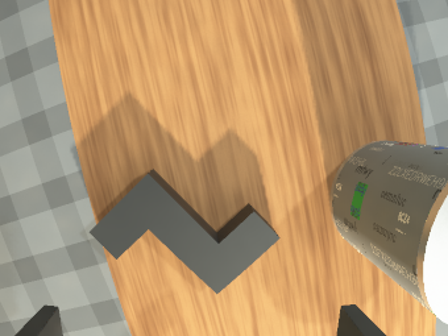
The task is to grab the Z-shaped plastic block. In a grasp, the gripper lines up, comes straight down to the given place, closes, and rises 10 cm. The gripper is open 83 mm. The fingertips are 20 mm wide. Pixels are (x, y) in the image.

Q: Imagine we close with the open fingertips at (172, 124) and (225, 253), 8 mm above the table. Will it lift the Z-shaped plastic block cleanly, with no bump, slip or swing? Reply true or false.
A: false
